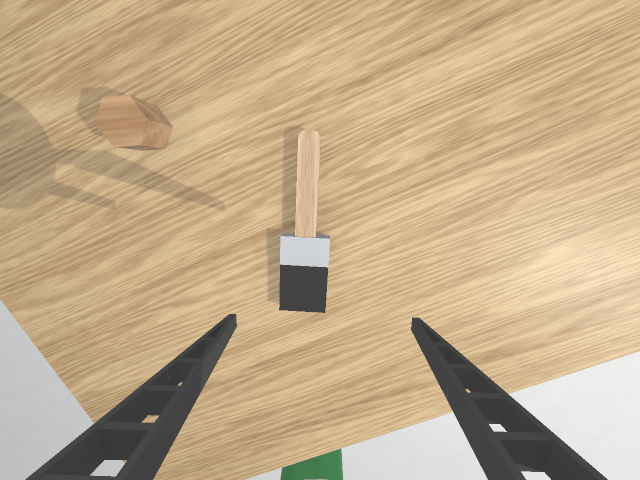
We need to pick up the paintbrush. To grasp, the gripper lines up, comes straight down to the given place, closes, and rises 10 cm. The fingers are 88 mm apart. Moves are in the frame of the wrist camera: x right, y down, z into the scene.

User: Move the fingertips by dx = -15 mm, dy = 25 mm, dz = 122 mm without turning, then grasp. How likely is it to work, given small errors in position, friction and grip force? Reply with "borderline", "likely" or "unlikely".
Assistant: borderline

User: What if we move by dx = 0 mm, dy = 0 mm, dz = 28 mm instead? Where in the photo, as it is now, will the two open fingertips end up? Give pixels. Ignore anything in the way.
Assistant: (250, 306) and (396, 309)

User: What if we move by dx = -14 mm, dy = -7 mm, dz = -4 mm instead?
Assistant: (205, 308) and (385, 311)

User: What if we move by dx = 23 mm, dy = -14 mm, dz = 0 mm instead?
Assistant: (281, 291) and (457, 294)

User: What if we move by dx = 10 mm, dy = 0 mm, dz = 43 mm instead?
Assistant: (271, 301) and (405, 303)
